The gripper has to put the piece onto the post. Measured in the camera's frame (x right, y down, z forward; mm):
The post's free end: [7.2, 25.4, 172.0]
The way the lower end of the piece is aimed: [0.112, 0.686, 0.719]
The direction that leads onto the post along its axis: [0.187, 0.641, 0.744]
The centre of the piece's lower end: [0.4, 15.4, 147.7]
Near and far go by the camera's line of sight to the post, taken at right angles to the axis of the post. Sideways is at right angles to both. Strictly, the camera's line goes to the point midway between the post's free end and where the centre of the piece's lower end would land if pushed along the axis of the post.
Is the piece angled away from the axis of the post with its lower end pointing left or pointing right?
Left

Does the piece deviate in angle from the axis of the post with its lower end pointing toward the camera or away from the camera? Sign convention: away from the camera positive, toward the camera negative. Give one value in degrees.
-2

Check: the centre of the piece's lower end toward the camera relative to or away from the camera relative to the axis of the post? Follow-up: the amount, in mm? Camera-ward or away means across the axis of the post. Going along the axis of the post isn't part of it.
Toward, 8 mm

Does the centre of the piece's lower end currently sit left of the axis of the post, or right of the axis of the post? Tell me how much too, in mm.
Left, 4 mm
